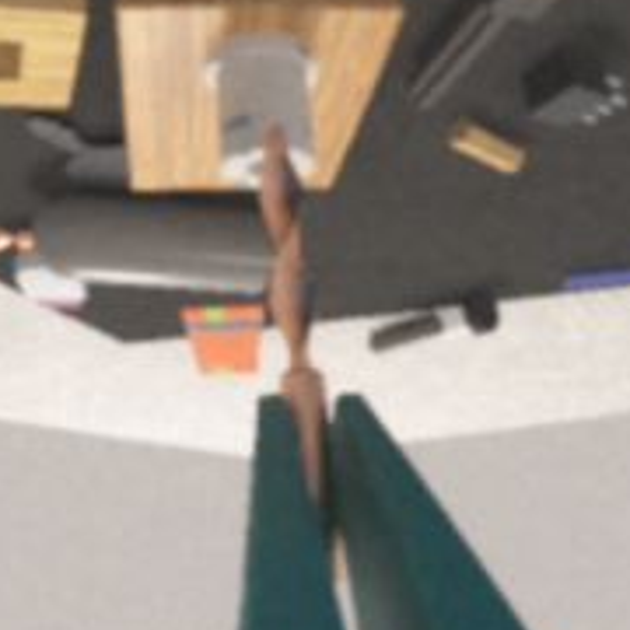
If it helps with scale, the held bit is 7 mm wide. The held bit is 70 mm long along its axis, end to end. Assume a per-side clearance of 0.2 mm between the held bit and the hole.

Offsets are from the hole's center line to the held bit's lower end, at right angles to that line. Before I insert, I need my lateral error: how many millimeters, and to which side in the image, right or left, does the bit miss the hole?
1.7 mm, right

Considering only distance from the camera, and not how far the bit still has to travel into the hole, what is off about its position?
It is too close to the camera

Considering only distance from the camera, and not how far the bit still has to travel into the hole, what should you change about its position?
Move it farther from the camera

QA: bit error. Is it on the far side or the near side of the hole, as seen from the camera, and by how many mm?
Near side, 14.0 mm

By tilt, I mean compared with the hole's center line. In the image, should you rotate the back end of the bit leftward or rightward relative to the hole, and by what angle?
Leftward, 2.5°

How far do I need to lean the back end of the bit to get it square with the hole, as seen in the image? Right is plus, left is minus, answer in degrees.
-2.5°
